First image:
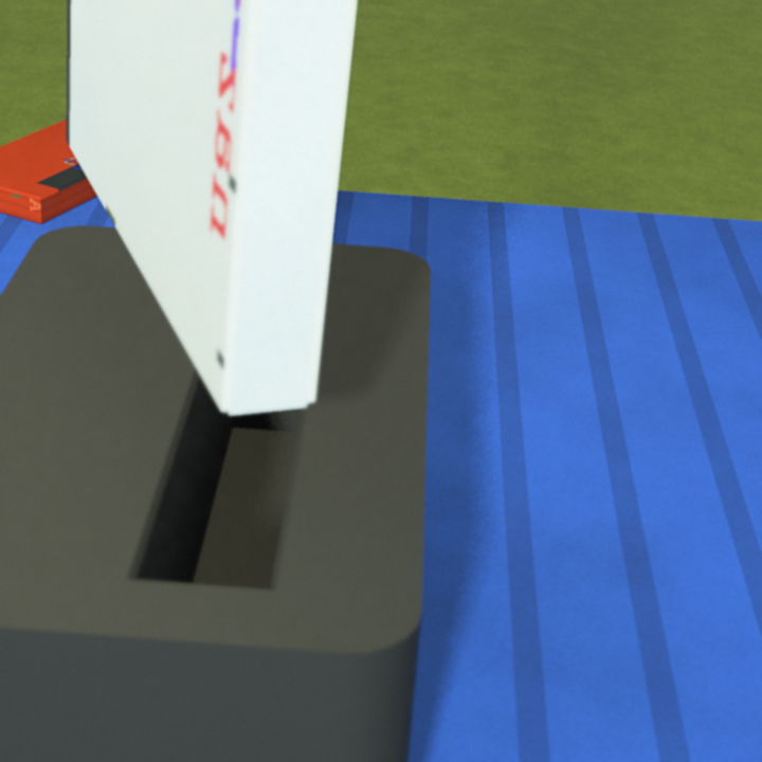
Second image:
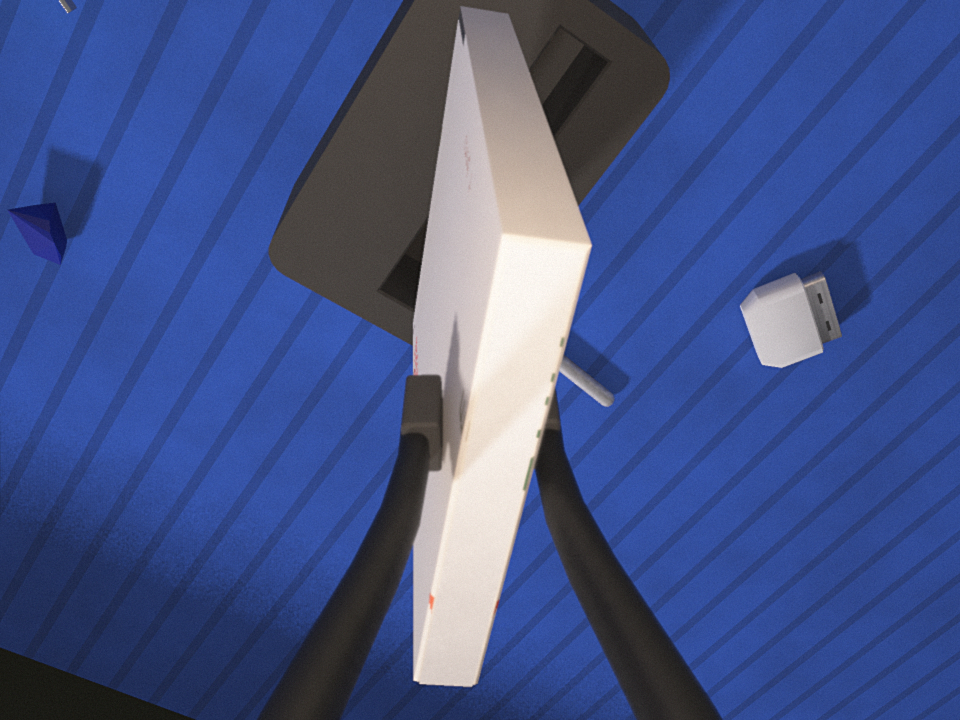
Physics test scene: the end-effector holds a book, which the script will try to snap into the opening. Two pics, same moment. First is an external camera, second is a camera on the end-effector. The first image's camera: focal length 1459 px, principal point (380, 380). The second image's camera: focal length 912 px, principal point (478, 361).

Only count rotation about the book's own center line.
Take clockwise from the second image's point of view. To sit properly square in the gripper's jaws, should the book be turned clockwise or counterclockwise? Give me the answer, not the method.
Counterclockwise

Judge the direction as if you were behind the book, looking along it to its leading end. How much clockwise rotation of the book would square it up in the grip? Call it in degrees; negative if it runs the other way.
-11
